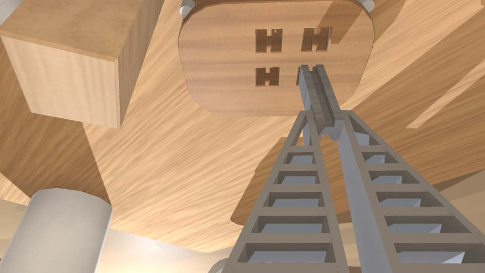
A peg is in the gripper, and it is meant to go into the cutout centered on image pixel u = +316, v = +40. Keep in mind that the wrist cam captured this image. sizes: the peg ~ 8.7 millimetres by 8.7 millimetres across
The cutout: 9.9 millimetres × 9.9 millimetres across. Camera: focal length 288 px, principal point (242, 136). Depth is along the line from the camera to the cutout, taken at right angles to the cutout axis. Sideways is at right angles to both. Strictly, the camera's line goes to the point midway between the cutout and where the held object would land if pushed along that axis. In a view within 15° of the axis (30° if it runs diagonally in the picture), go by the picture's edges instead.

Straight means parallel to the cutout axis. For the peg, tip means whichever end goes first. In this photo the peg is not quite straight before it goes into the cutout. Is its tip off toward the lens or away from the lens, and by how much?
Away from the lens, 8°
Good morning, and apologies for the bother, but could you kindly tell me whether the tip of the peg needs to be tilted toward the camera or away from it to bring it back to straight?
Toward
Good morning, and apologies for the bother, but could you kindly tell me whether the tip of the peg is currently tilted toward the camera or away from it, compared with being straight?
Away
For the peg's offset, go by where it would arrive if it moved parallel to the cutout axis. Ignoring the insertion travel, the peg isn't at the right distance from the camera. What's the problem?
It's too far from the camera.
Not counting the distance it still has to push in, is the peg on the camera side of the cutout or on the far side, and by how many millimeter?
On the far side, 10.4 mm.
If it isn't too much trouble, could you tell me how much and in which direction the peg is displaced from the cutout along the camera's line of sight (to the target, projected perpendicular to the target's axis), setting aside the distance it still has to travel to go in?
10.4 mm away from the camera
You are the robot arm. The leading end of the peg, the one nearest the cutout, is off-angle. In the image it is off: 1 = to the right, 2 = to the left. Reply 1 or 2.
2
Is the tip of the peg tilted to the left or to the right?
The tip is tilted to the left.
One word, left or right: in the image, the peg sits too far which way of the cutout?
left
